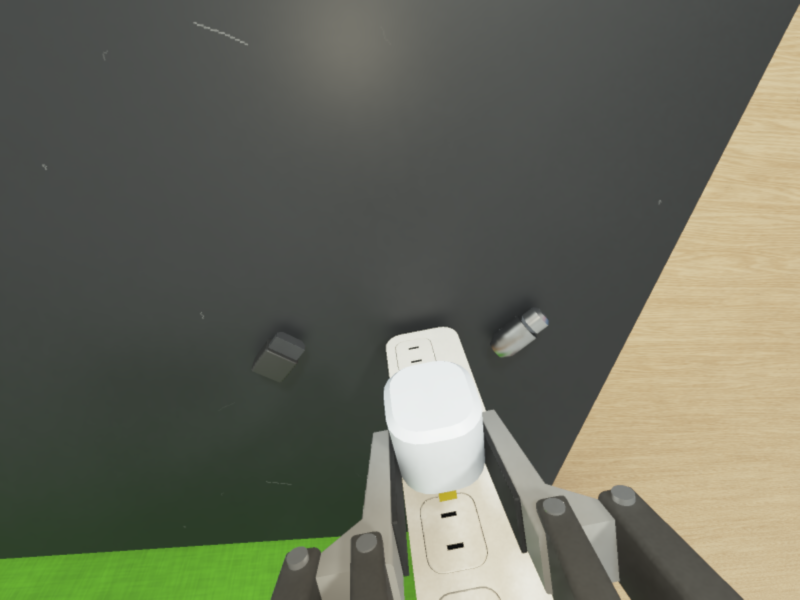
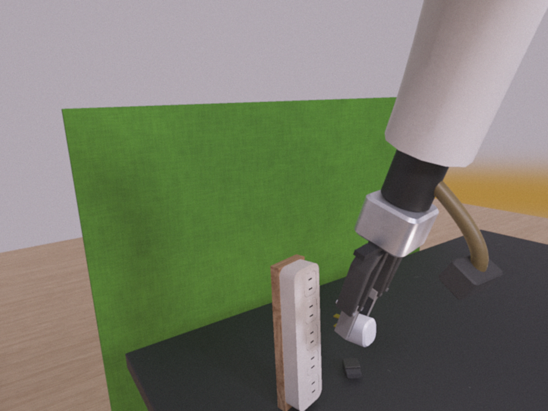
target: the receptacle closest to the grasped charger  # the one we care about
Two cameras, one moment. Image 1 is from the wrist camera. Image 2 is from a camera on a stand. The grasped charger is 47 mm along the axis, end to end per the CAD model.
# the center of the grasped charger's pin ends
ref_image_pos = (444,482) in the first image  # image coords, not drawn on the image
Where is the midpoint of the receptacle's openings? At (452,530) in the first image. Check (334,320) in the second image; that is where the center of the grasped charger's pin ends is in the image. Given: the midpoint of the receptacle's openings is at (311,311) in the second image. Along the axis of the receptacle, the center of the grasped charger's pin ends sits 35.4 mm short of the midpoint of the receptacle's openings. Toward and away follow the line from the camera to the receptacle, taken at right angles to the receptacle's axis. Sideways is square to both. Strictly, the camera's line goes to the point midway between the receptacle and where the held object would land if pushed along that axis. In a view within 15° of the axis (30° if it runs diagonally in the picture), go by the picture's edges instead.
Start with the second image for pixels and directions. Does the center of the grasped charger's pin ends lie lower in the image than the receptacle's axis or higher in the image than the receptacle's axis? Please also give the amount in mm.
0 mm
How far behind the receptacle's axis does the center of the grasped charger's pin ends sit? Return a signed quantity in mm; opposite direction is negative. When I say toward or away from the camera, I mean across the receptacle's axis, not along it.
0
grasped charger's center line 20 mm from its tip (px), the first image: (439,448)
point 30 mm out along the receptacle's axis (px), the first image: (445,490)
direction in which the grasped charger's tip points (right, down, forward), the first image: [0.16, 0.81, 0.56]
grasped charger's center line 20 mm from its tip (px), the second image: (349,325)
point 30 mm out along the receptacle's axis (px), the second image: (331,318)
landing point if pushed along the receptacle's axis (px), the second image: (311,311)
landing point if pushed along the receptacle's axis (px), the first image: (452,529)
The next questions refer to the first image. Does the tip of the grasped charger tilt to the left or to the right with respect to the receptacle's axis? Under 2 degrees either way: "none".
none
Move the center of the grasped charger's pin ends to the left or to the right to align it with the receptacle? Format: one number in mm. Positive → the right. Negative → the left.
0
